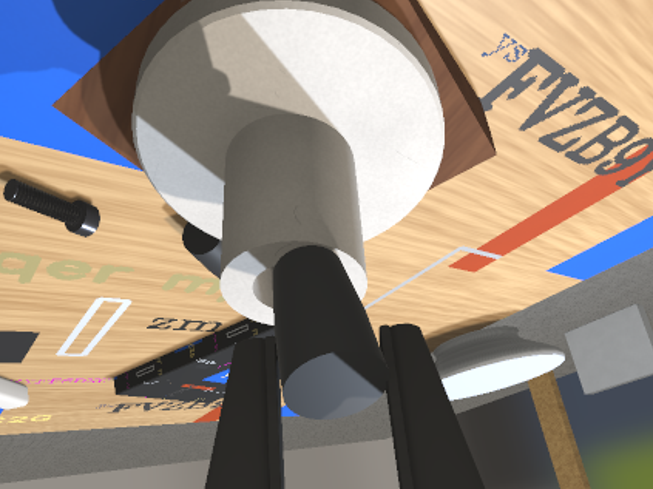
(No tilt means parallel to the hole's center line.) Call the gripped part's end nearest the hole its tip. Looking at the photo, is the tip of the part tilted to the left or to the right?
To the left.
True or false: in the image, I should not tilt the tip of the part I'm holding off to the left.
True
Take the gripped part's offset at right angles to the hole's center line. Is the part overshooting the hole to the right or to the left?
right
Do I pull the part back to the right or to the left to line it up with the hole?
left
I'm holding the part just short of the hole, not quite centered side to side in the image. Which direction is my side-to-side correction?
Leftward.
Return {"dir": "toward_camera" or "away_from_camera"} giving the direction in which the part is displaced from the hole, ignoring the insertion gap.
{"dir": "toward_camera"}
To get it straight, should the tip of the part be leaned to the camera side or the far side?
Lean it 13° to the camera side.
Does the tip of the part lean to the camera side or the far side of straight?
It leans to the far side, by 13°.
